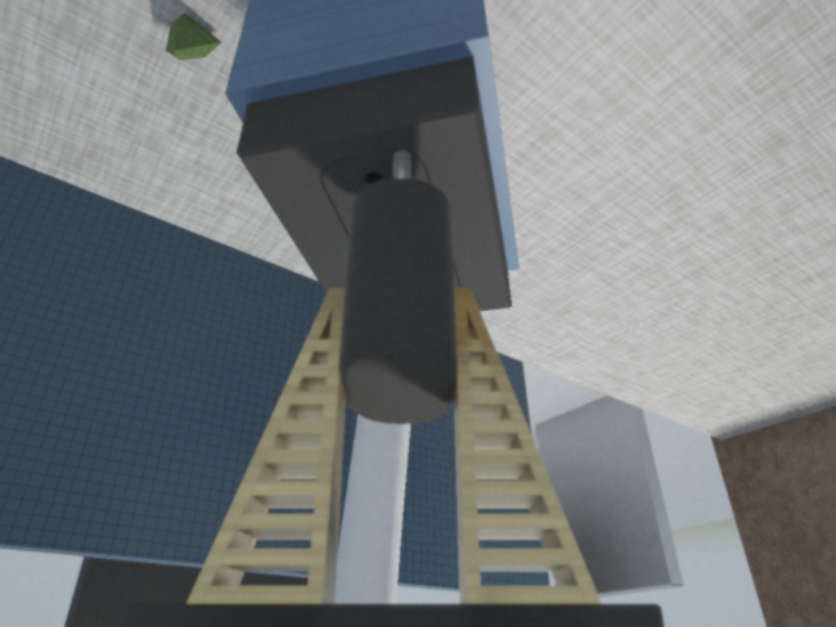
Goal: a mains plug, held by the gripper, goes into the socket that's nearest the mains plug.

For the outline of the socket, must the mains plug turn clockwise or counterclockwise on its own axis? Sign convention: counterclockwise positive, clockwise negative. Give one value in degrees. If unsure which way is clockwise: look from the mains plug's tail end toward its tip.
+13

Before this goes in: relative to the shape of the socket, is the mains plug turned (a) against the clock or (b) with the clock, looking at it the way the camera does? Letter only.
b

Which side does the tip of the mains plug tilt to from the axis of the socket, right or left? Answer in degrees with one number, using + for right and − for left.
+1

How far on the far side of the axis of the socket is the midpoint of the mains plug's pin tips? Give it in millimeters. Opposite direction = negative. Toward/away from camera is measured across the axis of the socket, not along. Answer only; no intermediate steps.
-8.0

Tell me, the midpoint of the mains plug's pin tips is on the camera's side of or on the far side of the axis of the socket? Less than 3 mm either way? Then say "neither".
camera's side

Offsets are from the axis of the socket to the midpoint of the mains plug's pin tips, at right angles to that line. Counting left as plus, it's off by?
-5.2 mm

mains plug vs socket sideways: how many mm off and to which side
5.2 mm, right
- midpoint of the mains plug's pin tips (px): [403, 183]
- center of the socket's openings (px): [383, 202]
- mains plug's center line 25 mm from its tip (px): [401, 255]
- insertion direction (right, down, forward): [-0.01, -0.84, 0.54]
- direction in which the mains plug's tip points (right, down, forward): [0.00, -0.83, 0.56]
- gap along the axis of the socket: 0.4 mm
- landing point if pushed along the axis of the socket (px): [403, 182]
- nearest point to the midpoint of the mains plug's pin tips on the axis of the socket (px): [383, 203]
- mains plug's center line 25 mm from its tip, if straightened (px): [402, 256]
